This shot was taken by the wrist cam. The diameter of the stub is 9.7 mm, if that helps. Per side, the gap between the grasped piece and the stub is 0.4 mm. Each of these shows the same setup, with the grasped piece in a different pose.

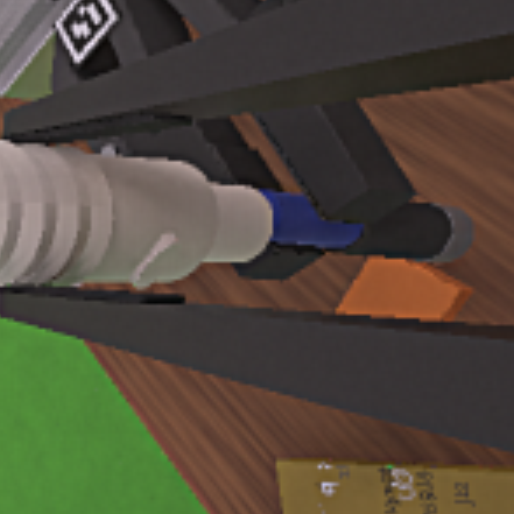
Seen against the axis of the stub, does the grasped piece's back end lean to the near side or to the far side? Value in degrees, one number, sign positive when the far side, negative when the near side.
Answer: -1

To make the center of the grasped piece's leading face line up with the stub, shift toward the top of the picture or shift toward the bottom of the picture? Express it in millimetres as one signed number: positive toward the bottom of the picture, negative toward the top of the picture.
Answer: -2

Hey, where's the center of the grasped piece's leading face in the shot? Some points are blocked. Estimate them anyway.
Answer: (237, 224)

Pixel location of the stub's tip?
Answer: (256, 214)

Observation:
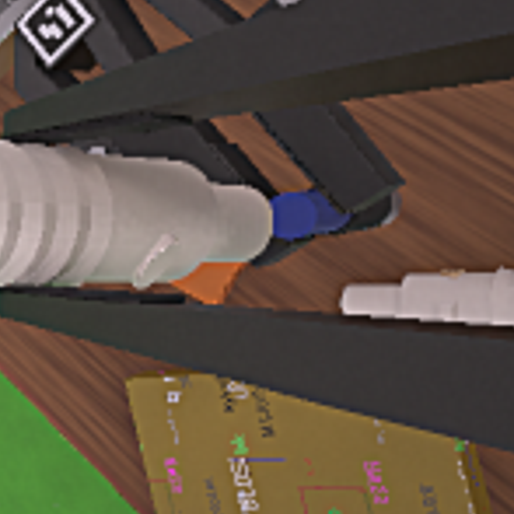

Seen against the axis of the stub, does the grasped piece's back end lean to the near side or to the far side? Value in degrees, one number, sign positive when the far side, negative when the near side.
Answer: 17

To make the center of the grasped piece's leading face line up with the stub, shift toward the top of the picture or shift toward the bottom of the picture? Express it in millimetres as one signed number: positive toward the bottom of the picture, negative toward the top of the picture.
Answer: 0

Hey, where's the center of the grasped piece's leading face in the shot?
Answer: (237, 224)

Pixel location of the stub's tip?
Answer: (289, 215)

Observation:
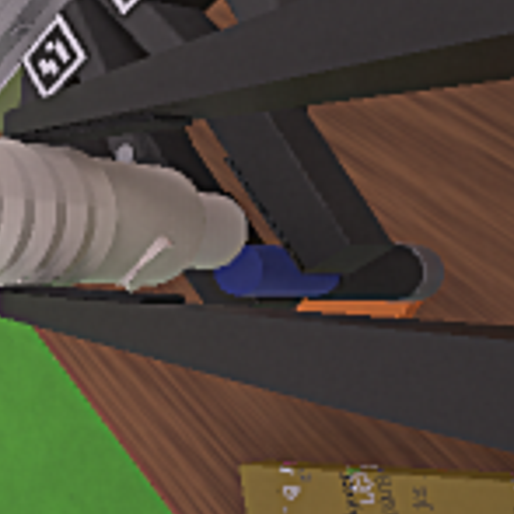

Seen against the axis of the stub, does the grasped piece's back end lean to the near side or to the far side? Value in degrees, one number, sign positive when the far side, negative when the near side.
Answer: -4

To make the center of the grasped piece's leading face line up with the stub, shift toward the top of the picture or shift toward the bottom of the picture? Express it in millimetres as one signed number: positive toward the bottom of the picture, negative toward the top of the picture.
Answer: 7

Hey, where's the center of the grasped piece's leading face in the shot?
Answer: (210, 231)

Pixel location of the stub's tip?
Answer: (237, 269)

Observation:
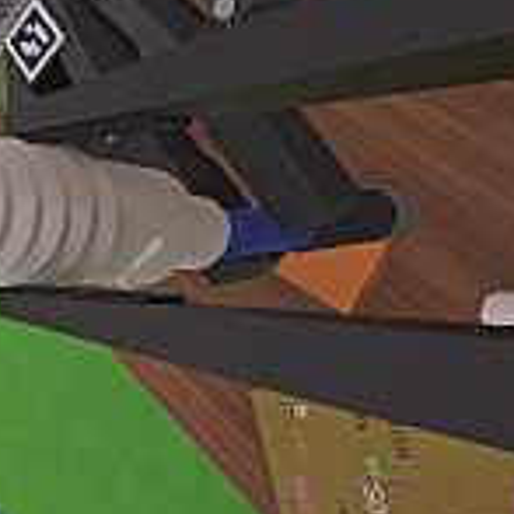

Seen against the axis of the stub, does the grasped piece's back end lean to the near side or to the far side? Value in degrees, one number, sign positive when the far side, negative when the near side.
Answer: -9

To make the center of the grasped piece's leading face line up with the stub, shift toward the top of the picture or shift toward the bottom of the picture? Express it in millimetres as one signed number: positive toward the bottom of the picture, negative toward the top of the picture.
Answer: 1

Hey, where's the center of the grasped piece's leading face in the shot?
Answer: (193, 233)

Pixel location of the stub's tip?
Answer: (223, 234)

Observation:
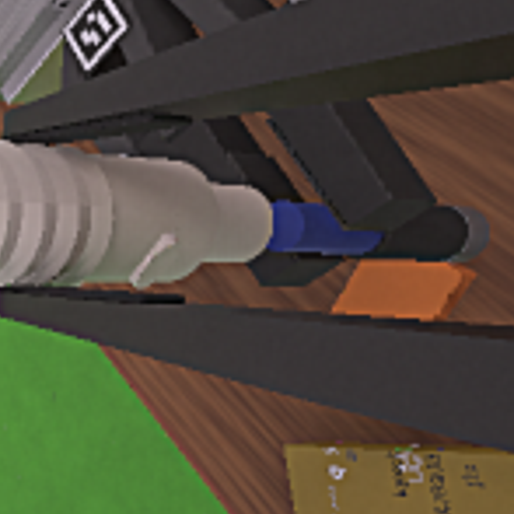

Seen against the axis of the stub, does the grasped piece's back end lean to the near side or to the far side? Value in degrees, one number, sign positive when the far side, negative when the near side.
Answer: 0

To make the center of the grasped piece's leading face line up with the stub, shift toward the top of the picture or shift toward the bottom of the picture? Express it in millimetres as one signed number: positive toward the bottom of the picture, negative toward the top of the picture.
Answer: 0

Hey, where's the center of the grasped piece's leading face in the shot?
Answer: (237, 224)

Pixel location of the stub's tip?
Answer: (279, 226)

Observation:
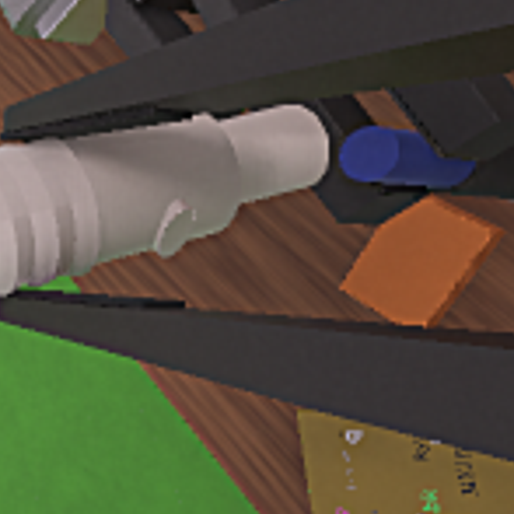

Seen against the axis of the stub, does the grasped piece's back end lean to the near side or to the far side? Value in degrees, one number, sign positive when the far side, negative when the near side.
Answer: 15

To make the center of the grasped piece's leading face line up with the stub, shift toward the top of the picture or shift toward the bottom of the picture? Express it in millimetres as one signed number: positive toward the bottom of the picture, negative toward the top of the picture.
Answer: 0

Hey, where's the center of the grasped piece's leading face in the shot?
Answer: (296, 145)

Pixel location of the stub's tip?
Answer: (368, 153)
